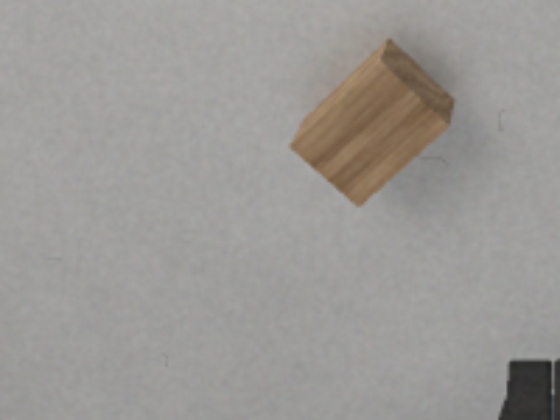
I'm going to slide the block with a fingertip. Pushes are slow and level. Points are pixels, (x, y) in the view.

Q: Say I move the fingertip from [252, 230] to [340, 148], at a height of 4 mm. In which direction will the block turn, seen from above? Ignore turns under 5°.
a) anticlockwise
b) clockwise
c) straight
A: c
